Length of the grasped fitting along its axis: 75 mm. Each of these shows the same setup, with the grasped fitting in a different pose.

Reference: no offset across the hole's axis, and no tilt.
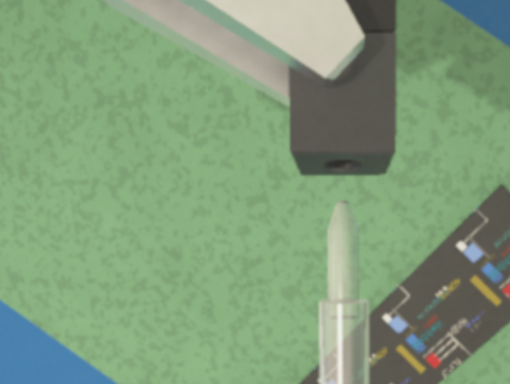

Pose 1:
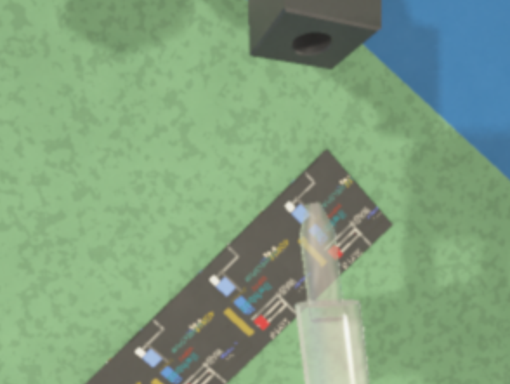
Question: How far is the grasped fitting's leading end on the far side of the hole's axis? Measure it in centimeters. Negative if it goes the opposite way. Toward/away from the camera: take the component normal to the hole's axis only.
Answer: -0.14
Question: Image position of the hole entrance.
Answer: (311, 44)

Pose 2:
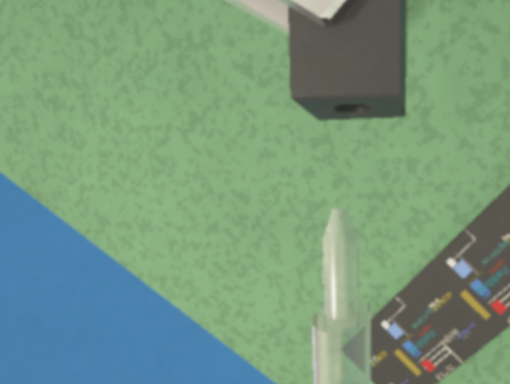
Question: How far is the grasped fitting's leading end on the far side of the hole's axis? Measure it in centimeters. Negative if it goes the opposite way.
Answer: -0.85
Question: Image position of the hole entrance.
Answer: (353, 109)

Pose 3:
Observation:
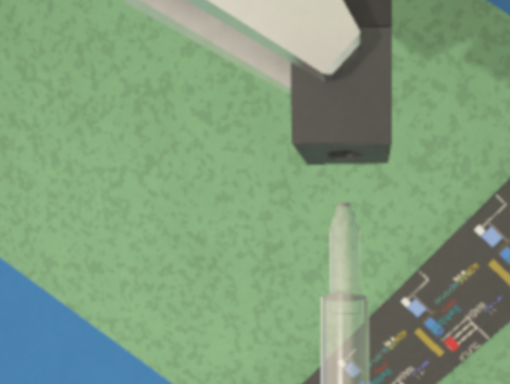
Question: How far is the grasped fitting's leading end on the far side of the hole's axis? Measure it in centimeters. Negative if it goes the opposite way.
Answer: 0.00
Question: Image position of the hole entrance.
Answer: (344, 155)

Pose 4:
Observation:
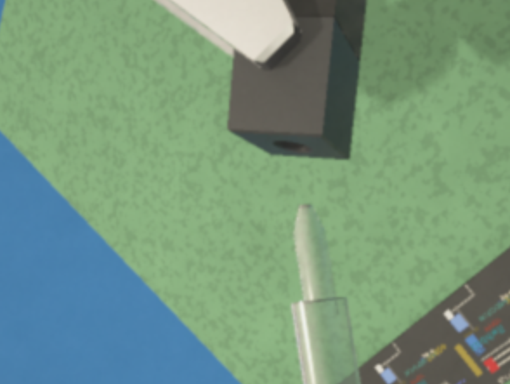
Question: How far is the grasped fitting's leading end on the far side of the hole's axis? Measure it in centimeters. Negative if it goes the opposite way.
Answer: -0.12
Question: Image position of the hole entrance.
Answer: (292, 147)

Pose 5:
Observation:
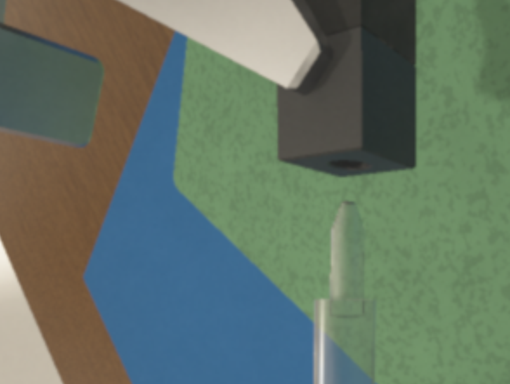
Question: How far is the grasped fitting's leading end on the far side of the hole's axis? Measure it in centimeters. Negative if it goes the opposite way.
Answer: +0.01
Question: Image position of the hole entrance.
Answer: (349, 165)

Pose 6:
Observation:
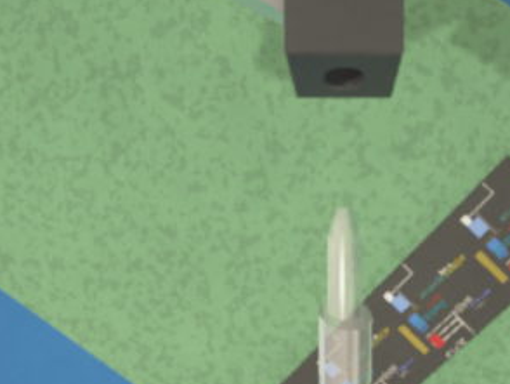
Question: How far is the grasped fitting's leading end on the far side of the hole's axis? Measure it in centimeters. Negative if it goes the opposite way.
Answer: -0.02
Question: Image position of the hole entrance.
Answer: (344, 79)
